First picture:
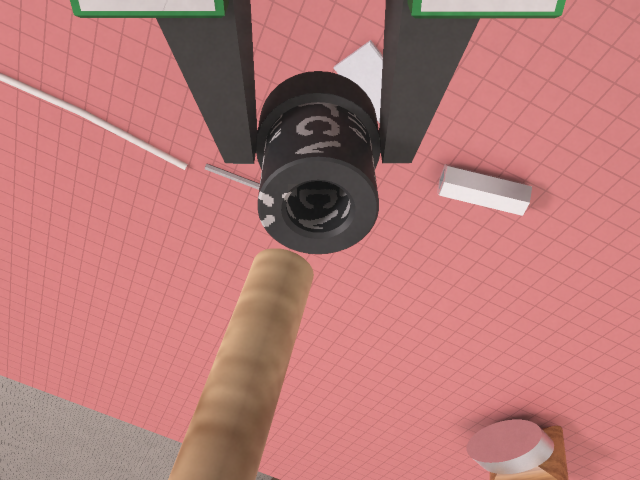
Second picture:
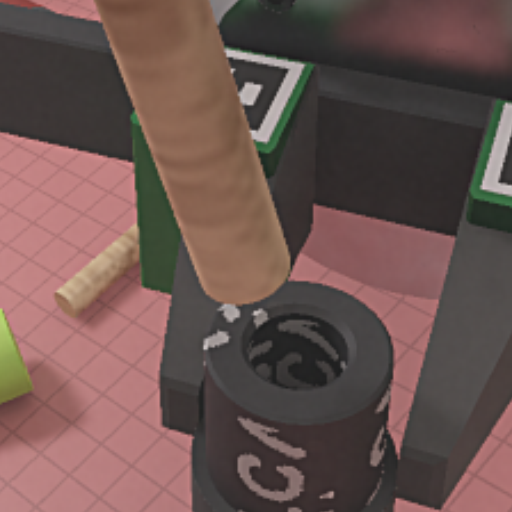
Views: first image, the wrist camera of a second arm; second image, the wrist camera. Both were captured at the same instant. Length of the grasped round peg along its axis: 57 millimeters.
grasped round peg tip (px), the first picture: (283, 269)
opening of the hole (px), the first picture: (318, 210)
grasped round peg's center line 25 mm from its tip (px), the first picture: (221, 452)
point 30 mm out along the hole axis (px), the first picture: (318, 387)
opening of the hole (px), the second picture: (298, 345)
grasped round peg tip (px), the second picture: (244, 268)
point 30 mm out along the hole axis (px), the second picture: (309, 85)
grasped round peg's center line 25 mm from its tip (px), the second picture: (168, 49)
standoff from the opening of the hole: 10.2 mm
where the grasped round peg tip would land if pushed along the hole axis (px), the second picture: (244, 347)
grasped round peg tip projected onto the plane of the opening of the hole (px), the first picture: (286, 221)
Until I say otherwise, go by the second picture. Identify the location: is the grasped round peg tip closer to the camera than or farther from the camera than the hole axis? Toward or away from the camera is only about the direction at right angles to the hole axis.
closer
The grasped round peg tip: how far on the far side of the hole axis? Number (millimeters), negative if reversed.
-0.6
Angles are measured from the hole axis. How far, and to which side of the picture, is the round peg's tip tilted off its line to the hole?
14° to the right
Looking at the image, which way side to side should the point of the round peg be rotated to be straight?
Left
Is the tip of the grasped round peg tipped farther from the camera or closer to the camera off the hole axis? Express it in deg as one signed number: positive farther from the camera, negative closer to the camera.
3
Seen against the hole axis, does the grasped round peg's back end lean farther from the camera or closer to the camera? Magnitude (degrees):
closer, 3 degrees
